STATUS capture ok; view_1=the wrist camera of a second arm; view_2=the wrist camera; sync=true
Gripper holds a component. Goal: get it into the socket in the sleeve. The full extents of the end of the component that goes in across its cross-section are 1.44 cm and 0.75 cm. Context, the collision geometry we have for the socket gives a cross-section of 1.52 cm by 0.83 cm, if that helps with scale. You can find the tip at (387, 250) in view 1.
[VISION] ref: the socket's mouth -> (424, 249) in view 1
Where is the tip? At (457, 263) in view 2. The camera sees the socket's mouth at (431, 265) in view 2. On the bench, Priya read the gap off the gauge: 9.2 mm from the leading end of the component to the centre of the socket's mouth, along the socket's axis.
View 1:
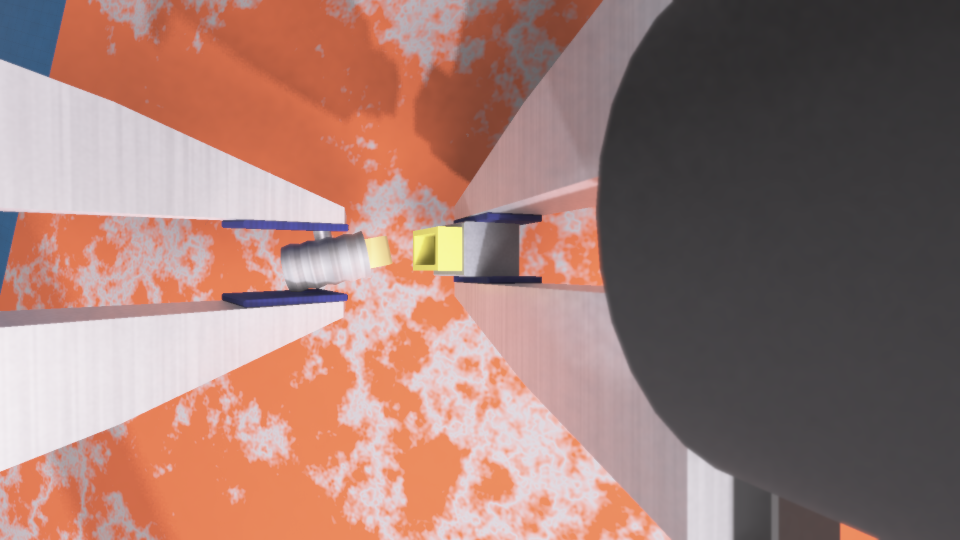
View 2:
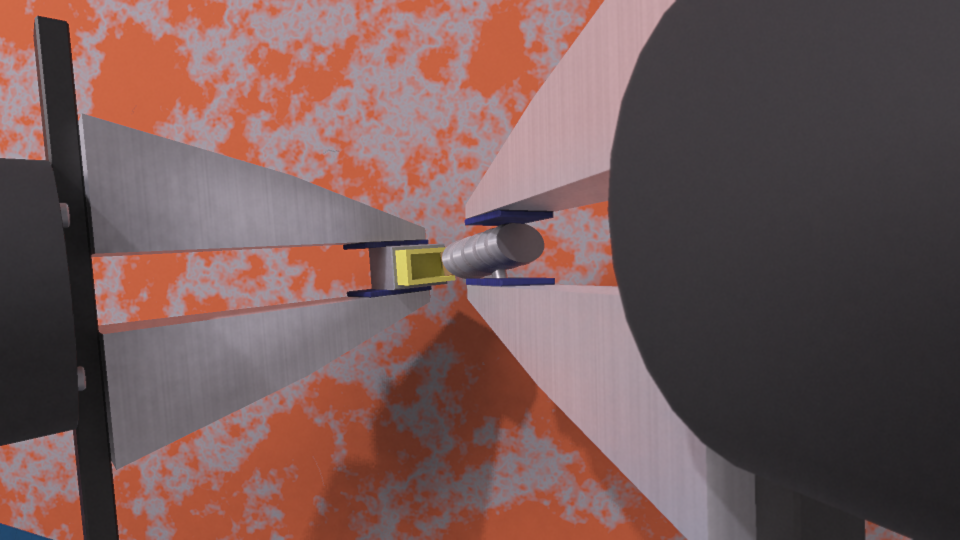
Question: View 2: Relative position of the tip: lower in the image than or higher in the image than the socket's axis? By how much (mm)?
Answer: 0.3 mm higher
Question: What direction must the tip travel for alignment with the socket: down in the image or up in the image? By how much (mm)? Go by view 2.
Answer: 0.3 mm down
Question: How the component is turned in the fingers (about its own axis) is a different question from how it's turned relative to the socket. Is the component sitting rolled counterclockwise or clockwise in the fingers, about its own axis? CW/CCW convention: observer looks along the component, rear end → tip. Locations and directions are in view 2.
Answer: Counterclockwise
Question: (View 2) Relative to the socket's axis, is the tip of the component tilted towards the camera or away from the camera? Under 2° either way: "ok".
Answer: Towards
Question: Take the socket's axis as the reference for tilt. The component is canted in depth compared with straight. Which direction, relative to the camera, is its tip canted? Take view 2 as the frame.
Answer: Toward the camera
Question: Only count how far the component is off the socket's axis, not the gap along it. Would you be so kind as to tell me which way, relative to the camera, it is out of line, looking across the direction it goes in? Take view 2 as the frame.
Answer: Away from the camera
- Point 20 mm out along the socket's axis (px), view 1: (351, 248)
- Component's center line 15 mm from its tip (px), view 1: (330, 261)
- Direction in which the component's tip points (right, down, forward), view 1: [0.95, -0.20, 0.25]
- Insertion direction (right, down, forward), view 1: [0.88, 0.00, 0.47]
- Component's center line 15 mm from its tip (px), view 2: (492, 251)
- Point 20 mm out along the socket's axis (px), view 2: (467, 264)
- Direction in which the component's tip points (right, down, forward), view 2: [-0.74, 0.23, 0.63]
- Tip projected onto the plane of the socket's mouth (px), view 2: (441, 264)
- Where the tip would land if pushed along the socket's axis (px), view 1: (419, 250)
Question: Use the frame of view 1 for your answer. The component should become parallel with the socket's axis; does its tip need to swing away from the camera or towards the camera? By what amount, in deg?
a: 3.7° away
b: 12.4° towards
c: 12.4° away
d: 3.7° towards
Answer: c
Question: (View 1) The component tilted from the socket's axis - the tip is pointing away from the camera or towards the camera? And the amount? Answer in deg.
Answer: 12.4° towards
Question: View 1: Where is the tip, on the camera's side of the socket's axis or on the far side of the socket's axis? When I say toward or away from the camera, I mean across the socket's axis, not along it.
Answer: Far side
